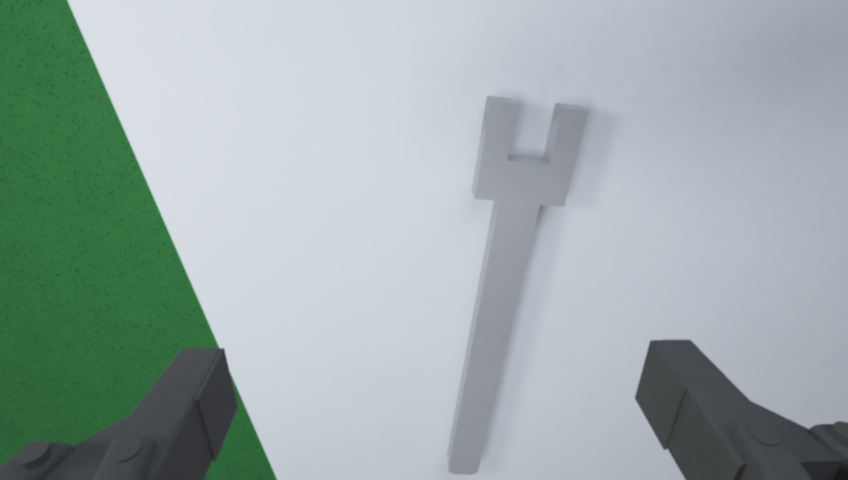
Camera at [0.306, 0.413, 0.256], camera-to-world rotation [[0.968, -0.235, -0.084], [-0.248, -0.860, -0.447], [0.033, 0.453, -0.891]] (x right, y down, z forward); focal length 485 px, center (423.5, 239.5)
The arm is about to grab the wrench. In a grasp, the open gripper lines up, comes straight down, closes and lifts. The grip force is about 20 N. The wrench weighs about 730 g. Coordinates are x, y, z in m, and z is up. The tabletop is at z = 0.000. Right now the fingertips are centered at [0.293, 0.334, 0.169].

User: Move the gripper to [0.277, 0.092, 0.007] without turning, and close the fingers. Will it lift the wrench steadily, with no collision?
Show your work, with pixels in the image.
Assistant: Open fingertips: [417, 465] and [543, 462]
Their height above the table: 0.007 m
Way in: clear.
The fingers overlap it by 0.007 m from their tips.
Width at the pads: 0.022 m
Once gripped, the pads press on it head-on.
Weight: about 730 g
Center of mass: [495, 304], 0.144 m horizontally from the middle of where it's gripped
That's more twist than the pads can resist.
Answer: No

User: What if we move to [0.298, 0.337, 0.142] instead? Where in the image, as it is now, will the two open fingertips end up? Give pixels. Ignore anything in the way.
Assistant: [277, 298] and [619, 293]

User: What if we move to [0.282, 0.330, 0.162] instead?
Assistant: [208, 380] and [589, 372]

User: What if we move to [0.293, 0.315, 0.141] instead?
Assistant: [288, 358] and [605, 352]

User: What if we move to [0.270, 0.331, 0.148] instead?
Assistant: [182, 349] and [527, 343]

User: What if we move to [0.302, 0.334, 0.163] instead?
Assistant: [272, 353] and [667, 346]

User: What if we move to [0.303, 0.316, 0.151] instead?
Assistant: [312, 372] and [652, 366]

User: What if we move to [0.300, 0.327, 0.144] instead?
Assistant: [292, 327] and [628, 322]

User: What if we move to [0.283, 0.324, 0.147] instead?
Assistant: [240, 356] and [576, 350]
